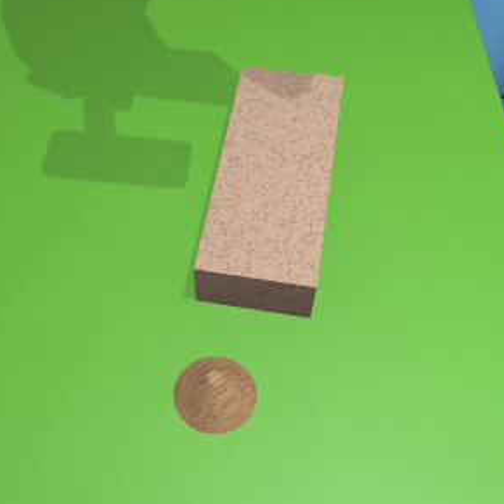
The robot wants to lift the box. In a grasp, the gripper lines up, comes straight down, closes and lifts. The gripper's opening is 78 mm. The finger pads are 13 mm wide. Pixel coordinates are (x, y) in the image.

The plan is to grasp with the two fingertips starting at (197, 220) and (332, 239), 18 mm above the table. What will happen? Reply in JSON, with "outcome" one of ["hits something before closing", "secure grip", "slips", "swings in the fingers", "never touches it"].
{"outcome": "secure grip"}
